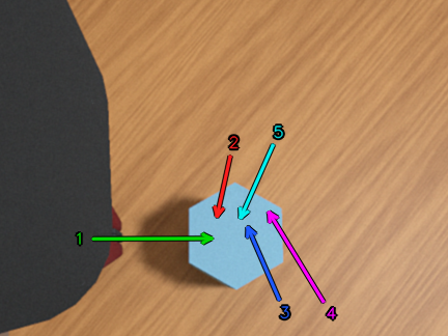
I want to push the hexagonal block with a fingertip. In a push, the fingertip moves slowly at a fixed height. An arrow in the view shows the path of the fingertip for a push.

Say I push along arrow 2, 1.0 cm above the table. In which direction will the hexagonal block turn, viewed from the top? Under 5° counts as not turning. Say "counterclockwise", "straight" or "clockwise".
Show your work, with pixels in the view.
The push goes from (230, 156) to (217, 216).
In the view, it goes mostly down.
The center of mass is at (231, 239).
The push's line passes left of the center of mass.
Pushing down, left of the center of mass, turns it counterclockwise.
Answer: counterclockwise
